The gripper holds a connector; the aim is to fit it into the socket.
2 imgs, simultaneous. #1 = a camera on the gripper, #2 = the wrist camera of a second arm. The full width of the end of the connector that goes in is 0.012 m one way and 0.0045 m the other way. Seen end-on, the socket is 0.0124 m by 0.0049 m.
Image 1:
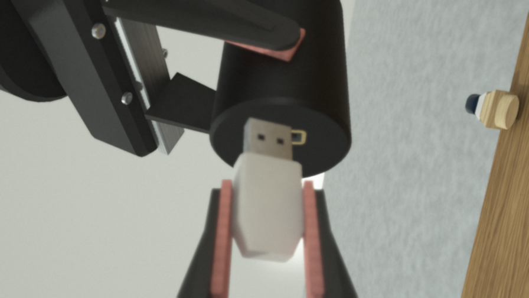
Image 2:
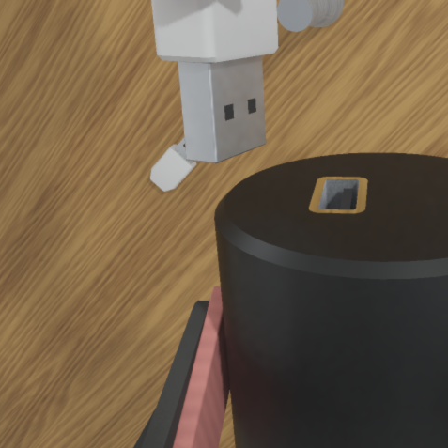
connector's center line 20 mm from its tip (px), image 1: (267,192)
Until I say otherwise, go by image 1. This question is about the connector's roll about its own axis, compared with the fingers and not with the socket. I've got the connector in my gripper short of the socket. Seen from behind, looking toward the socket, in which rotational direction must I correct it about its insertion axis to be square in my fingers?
Counter-clockwise
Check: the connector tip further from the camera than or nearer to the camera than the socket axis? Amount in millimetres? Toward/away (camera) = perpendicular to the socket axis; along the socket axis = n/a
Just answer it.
14.0 mm nearer
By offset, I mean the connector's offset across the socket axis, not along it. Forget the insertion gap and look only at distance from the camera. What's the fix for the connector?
Move it away from the camera.
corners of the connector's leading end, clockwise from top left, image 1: (249,116), (291,126), (285,135), (244,126)
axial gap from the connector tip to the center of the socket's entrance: 6.8 mm
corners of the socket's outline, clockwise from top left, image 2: (325,179), (359,179), (355,210), (317,209)
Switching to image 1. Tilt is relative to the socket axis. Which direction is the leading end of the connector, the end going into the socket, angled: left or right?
left
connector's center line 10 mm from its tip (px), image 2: (223,72)
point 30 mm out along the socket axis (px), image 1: (277,228)
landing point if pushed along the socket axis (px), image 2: (232,202)
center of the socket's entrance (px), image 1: (281,136)
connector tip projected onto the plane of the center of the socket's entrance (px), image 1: (269,106)
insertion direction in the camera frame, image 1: [0.06, -0.83, 0.55]
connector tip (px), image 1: (267,126)
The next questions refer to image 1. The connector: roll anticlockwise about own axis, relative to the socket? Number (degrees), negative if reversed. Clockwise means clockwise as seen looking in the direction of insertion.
-20
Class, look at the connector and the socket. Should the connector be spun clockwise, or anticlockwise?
anticlockwise
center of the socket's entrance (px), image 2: (339,193)
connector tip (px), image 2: (228,152)
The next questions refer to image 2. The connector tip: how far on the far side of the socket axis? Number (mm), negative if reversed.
-1.7
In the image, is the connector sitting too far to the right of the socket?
No
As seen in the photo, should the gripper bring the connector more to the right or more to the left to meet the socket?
It should bring it more to the right.
